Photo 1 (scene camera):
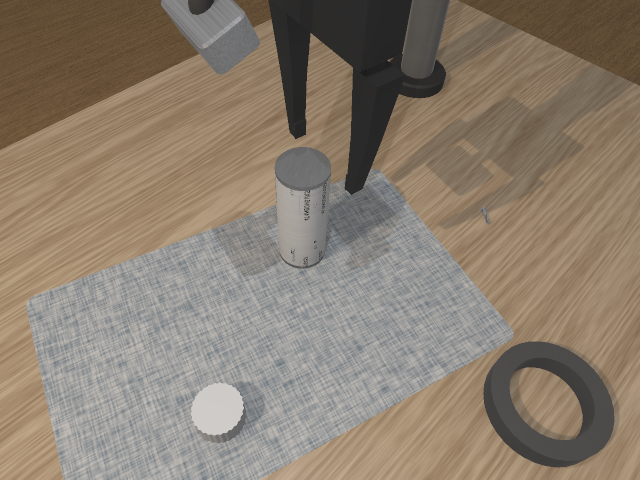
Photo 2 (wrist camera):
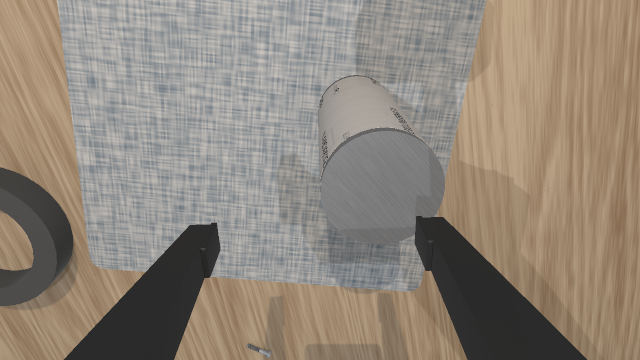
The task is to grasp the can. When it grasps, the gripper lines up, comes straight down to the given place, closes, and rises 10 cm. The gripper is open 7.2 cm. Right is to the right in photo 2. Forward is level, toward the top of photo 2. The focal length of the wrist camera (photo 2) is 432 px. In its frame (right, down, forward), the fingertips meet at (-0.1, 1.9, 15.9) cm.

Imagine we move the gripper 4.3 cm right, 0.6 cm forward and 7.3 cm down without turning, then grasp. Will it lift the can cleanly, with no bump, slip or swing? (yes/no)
no
